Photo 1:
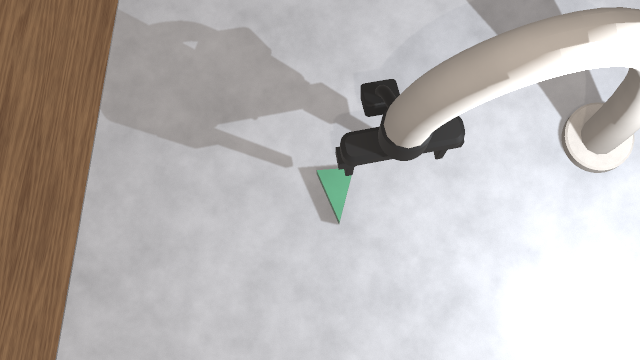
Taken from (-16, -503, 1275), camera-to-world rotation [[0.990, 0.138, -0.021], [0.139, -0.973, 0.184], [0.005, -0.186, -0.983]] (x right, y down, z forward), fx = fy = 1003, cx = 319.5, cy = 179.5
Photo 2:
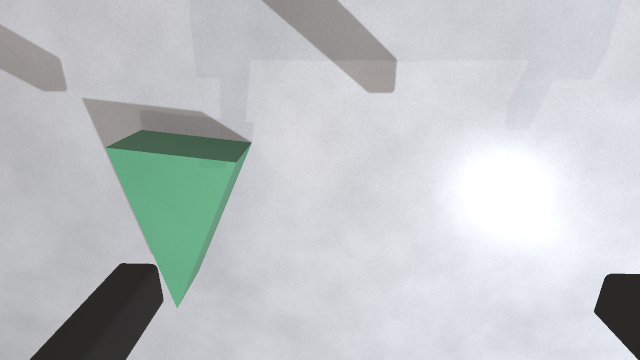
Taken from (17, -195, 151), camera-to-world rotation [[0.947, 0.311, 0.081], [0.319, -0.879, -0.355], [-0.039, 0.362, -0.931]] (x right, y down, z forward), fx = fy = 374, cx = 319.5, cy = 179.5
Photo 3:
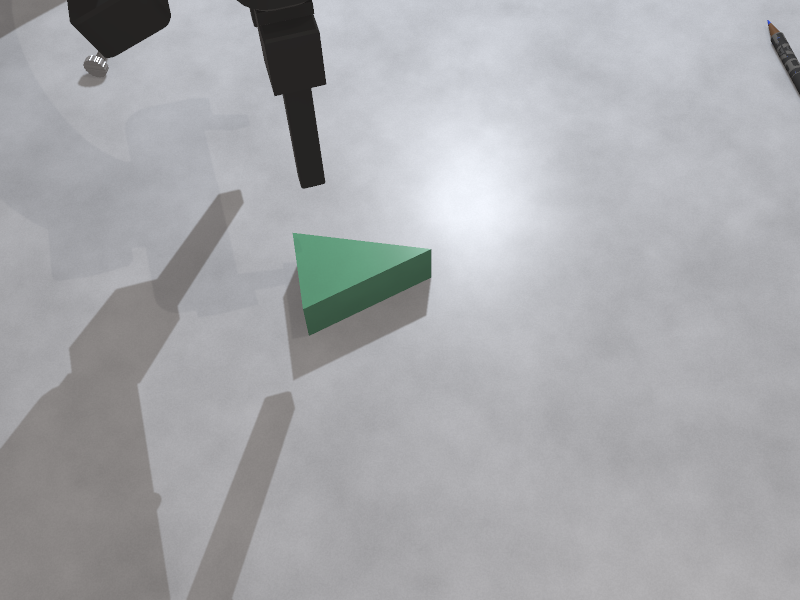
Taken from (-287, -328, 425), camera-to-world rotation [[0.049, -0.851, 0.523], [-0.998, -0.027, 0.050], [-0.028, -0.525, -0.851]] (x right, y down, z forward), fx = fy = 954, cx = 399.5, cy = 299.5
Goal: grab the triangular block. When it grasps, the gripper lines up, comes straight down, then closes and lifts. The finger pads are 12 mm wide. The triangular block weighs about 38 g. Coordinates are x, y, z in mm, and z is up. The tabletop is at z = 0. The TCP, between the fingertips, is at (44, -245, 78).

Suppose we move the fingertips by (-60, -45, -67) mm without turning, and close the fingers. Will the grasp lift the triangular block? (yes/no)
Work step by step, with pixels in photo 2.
Open fingertips: (76, 229) and (308, 233)
Their height above the table: 11 mm
Way in: clear.
The fingers overlap it by 15 mm from their tips.
Width at the pads: 22 mm
Once gripped, the pads press on it about 20° from head-on.
Weight: about 38 g
Center of mass: (186, 197), 17 mm horizontally from the middle of where it's gripped
The pads can hold that.
Answer: yes
